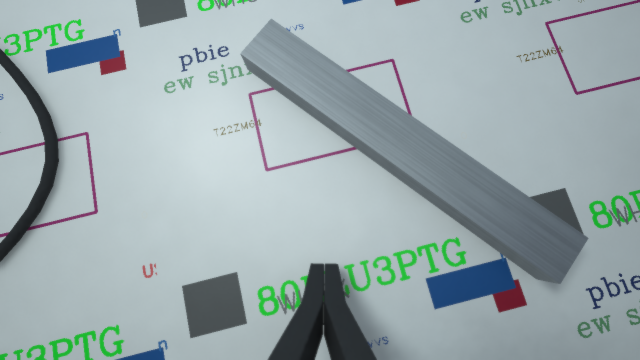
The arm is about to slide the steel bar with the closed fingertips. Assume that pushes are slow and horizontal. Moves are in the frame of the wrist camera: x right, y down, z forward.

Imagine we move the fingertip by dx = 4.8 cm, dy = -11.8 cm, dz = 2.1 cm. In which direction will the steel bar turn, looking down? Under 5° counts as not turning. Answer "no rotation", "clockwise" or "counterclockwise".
clockwise
